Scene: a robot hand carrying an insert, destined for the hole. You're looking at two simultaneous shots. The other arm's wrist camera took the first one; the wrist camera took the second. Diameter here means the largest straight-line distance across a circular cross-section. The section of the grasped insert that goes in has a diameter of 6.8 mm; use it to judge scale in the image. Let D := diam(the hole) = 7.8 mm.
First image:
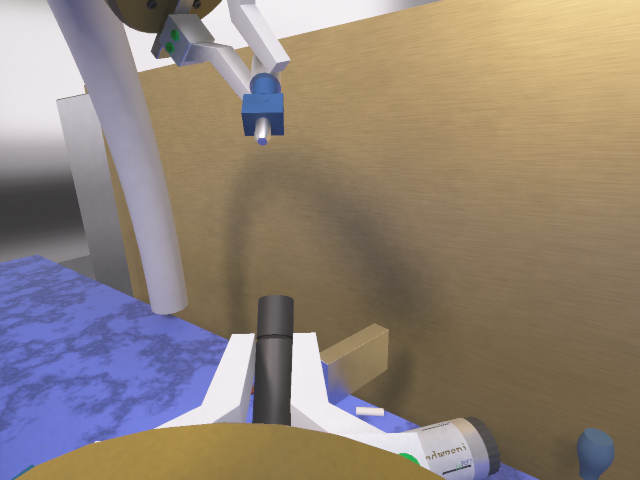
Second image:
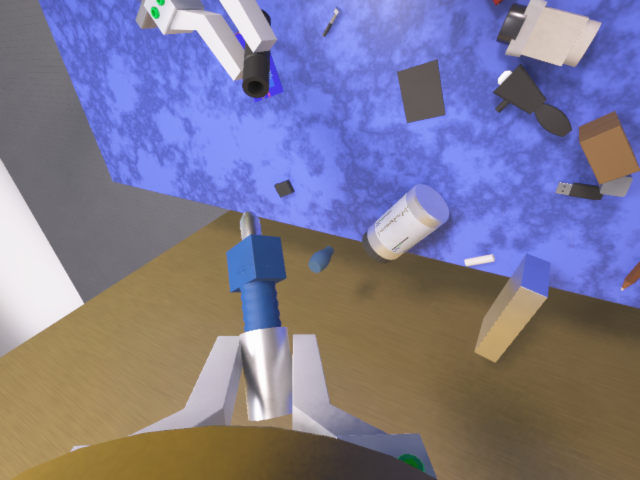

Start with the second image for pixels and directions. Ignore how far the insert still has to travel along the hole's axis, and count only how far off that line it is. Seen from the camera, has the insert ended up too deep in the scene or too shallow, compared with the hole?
Too shallow
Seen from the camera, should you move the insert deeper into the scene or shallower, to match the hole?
Deeper
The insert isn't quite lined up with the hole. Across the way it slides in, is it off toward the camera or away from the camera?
toward
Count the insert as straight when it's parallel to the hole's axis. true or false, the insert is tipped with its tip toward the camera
true
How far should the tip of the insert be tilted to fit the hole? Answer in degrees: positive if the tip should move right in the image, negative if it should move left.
+9°
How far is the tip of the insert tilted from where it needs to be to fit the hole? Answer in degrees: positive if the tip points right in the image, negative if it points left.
-9°
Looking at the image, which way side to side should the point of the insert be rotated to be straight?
Right
